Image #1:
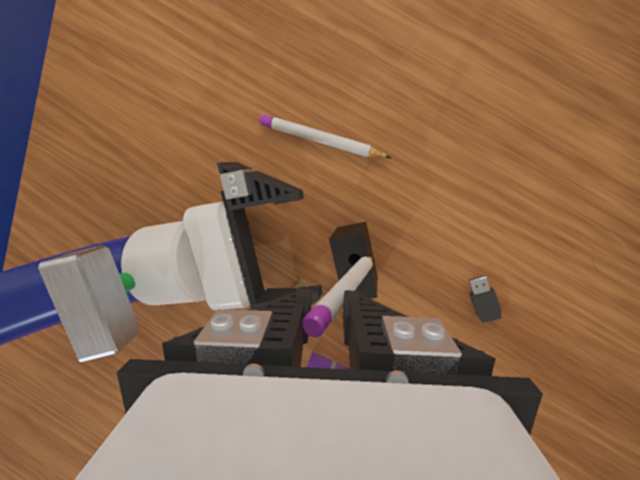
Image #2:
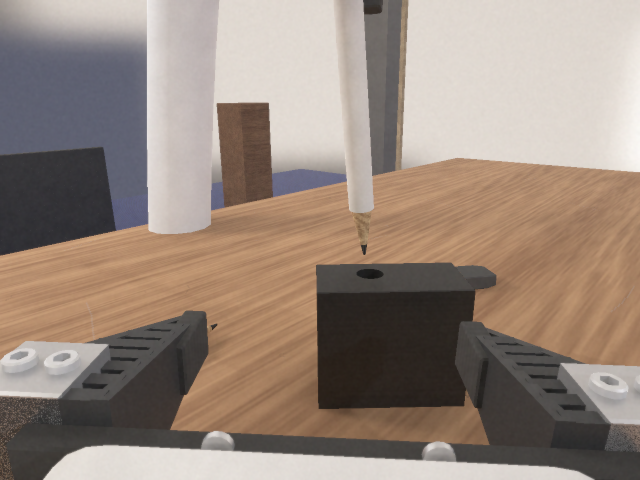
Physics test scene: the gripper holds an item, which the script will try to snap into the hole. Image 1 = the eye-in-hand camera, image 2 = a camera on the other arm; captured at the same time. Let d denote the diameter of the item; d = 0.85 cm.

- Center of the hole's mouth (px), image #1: x=354, y=259
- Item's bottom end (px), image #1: x=371, y=257
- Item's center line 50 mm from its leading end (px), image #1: x=352, y=278
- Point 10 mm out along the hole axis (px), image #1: x=353, y=264
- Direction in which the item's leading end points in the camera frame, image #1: [0.35, -0.17, 0.92]
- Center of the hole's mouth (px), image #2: x=370, y=273
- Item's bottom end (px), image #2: x=364, y=254
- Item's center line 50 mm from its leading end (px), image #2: x=355, y=113
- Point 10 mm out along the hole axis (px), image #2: x=370, y=245
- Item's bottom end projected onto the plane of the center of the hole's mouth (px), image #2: x=364, y=261
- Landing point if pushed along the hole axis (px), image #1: x=371, y=256

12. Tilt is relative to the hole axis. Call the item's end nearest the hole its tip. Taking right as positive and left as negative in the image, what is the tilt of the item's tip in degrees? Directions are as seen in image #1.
9°

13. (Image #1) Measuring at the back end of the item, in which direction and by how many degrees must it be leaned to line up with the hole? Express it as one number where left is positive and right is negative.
-9°

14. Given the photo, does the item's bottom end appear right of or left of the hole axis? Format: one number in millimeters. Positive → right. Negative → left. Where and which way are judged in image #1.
10.7

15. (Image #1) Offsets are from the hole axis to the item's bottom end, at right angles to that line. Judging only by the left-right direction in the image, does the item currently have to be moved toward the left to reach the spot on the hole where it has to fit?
Yes

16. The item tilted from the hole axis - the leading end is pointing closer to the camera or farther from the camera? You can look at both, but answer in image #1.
Farther

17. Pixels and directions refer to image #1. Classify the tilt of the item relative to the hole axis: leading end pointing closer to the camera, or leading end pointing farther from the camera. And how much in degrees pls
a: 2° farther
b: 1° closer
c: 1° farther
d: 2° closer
a

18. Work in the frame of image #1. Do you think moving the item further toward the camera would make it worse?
Yes

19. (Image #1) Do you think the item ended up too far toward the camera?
Yes

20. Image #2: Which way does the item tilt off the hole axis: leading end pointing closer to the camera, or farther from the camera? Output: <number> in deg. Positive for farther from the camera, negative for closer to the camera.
9

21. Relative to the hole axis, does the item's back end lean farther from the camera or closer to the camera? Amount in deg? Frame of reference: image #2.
Closer, 9°
